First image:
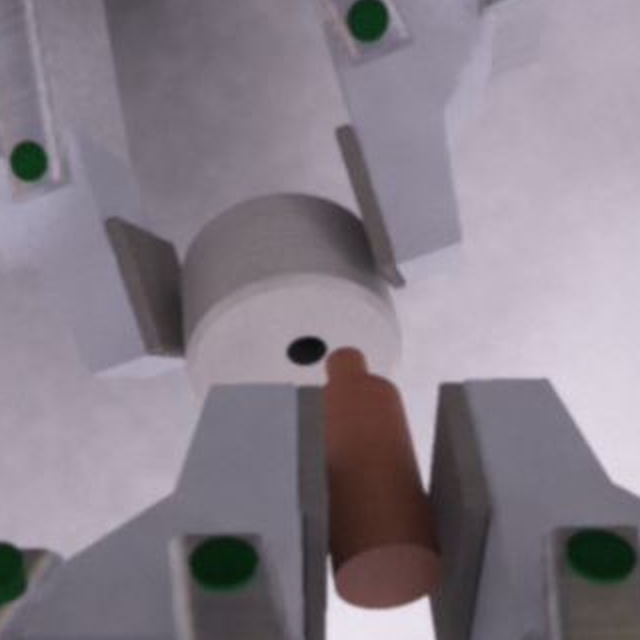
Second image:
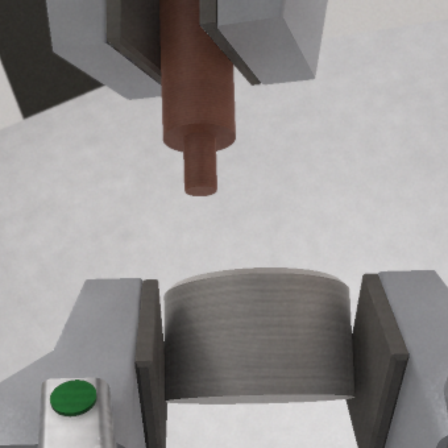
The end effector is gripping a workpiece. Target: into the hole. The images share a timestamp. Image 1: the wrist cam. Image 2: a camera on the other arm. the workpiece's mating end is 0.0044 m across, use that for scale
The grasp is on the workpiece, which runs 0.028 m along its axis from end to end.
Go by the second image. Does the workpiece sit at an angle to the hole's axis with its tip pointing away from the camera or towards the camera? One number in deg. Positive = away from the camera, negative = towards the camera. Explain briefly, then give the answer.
Tip at (200, 191)
20 mm back along its center line: (196, 45)
If it were straight, that would be at (198, 50)
The difference has a component of 4.8 px towards the camera
At about 4.53 px/mm, that's 4.8 / 4.53 = 1.1 mm
Its back end leans asin(1.1 / 20) = 3° that way, so its tip points away from the camera
Final answer: 3
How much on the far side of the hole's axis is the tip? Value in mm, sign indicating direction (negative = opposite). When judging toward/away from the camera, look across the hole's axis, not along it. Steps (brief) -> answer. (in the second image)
The second image: tip at (200, 191), hole at (241, 287)
The first image: tip at (344, 361), hole at (306, 351)
Let g be the gap along the axis, d the offset away from the second image's camera, and s the offset to the right in the second image
s ≈ -5.3 mm
In the second image it looks 12.7 mm out along the axis: 0.97 g - 0.23 d - 0.01 s = 12.7
In the first image it looks 1.8 mm out along the axis: 0.7 g + 0.7 d + 0.13 s = 1.8
Solving: g = 11.2 mm, d = -7.7 mm
Final answer: -7.7
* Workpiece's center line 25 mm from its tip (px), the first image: (383, 551)
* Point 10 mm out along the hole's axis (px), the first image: (317, 412)
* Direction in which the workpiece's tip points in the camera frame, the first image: [-0.11, -0.76, 0.64]
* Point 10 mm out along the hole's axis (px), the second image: (239, 219)
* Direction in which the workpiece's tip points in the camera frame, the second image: [0.03, 1.00, -0.07]
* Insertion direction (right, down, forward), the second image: [0.02, 0.99, -0.12]
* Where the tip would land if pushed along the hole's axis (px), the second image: (202, 274)
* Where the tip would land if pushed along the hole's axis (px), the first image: (330, 290)
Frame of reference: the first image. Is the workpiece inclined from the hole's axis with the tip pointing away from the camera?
Yes
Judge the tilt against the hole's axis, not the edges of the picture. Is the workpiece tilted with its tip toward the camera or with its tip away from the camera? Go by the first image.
It's tilted 3° with its tip away from the camera.
